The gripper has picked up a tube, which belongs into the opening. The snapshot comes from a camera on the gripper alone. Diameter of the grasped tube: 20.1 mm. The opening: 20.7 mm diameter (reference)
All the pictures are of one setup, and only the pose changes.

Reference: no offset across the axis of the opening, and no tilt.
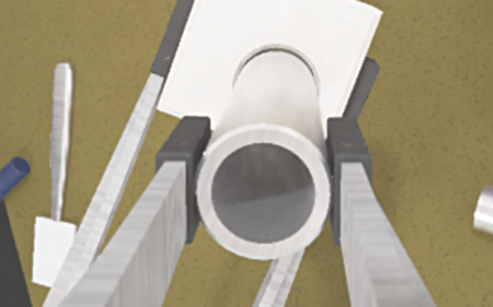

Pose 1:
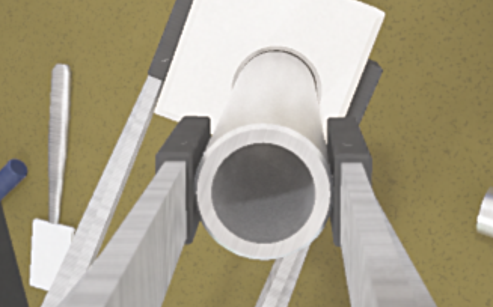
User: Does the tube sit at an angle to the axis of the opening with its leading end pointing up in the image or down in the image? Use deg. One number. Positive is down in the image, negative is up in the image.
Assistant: 0.0
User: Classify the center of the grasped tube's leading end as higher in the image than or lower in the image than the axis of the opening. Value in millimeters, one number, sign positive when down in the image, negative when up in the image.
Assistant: 0.0
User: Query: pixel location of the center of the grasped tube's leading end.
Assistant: (275, 90)
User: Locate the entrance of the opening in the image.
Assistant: (276, 90)
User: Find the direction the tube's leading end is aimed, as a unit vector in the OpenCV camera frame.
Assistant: [0.04, -0.13, 0.99]
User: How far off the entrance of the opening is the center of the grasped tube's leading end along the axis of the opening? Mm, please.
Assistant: Unclear from nearly end-on: probably 0 to 9 mm. A look from the side would help.

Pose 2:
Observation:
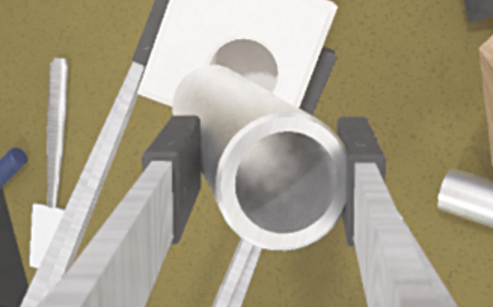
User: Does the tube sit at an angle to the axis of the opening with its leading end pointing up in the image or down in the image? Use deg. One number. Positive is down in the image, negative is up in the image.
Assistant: 3.3
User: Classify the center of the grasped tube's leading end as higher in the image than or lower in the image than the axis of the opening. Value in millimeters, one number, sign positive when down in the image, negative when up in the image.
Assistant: 3.2
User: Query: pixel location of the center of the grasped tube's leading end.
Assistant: (212, 104)
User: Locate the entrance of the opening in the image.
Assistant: (243, 74)
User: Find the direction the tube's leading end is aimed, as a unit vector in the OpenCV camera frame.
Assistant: [-0.19, -0.07, 0.98]
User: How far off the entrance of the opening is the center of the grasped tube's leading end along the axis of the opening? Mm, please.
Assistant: Unclear from nearly end-on: probably 17 to 40 mm. A look from the side would help.

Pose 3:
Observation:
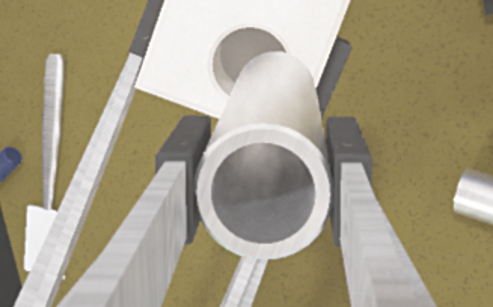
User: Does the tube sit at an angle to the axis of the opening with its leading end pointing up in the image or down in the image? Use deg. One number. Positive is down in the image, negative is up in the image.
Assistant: 0.0
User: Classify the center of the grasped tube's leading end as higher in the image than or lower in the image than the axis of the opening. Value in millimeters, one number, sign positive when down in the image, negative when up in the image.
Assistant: 4.8
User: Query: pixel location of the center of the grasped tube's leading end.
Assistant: (275, 90)
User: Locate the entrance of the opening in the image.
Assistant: (250, 65)
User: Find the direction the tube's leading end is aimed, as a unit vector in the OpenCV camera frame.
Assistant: [0.04, -0.13, 0.99]
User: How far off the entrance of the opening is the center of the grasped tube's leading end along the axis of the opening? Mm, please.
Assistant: Unclear from nearly end-on: probably 0 to 20 mm. A look from the side would help.

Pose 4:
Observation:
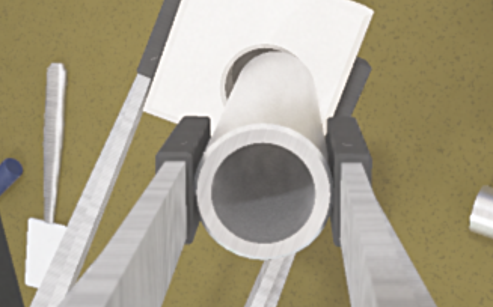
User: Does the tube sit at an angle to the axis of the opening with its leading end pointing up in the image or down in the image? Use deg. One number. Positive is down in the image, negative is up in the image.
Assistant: 0.0
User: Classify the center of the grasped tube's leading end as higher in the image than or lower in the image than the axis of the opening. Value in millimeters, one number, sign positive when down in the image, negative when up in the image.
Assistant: 0.5
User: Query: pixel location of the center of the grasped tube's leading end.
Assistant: (275, 90)
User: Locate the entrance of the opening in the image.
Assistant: (264, 88)
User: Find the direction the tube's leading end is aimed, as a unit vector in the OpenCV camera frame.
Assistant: [0.04, -0.13, 0.99]
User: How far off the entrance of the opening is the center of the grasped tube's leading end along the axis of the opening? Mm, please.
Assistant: Unclear from nearly end-on: probably 0 to 9 mm. A look from the side would help.

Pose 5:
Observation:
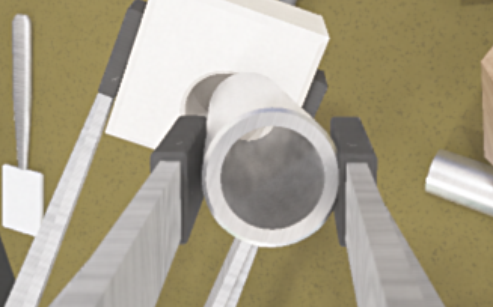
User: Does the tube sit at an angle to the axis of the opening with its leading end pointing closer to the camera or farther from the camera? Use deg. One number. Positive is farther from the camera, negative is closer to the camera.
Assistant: 14.1
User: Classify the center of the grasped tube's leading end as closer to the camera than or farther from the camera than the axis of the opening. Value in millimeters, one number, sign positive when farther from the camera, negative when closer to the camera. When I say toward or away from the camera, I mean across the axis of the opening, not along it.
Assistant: -2.7
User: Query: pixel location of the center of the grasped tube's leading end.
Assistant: (248, 111)
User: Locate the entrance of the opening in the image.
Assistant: (223, 112)
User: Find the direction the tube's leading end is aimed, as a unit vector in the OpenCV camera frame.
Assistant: [-0.06, -0.04, 1.00]
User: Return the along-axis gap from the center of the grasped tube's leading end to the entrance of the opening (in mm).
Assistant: 4.5

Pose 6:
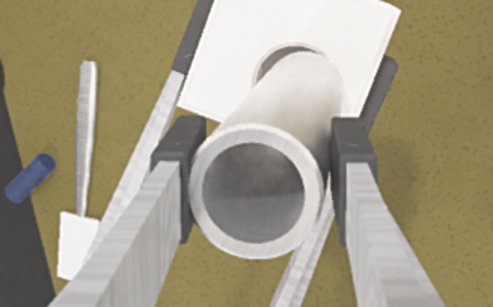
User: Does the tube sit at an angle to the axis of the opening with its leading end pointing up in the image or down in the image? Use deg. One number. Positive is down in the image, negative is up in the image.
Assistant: -0.1
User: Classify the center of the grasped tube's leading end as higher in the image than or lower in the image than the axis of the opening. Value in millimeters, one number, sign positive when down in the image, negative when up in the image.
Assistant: 0.2
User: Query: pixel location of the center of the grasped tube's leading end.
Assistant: (304, 90)
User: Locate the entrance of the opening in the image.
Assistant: (294, 85)
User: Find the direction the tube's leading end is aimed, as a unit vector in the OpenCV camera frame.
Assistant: [0.15, -0.13, 0.98]
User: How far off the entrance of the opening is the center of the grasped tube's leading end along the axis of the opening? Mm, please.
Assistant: Unclear from nearly end-on: probably 0 to 16 mm. A look from the side would help.
